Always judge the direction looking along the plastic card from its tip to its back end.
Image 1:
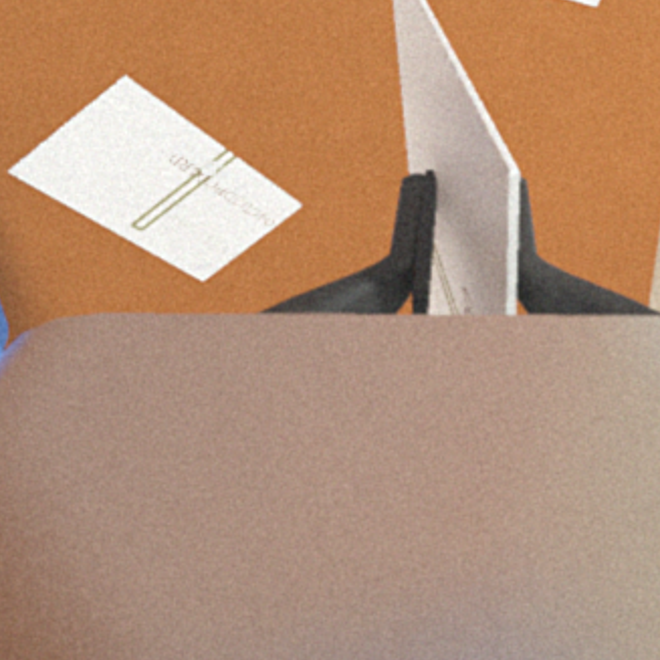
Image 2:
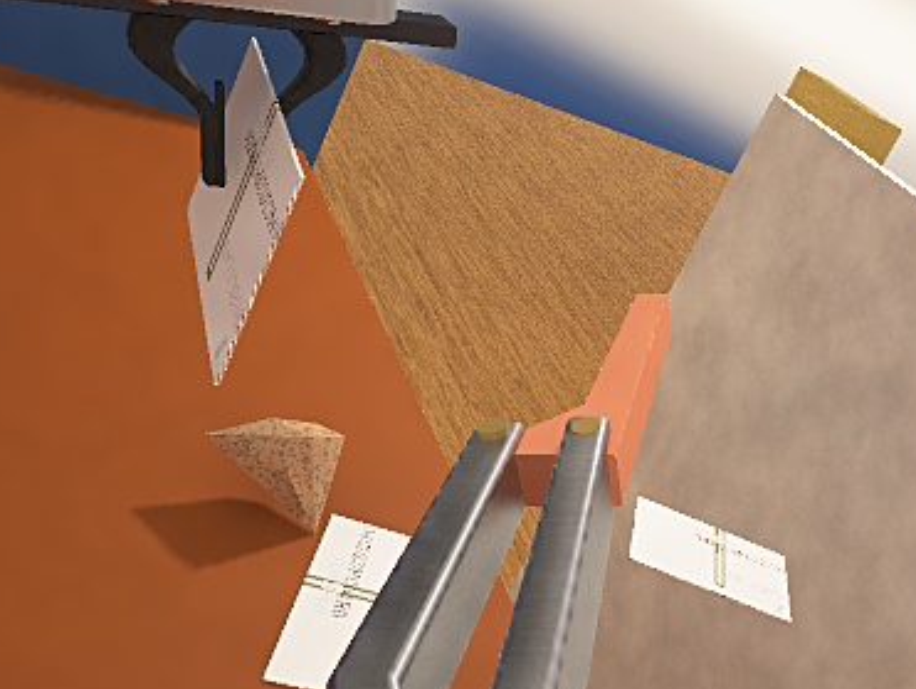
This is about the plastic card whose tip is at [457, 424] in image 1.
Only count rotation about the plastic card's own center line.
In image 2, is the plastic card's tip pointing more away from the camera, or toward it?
Toward
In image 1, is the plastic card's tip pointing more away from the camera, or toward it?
Away
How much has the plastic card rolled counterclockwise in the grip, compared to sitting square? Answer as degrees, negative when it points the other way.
-17
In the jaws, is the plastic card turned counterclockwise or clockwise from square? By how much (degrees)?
17 deg clockwise
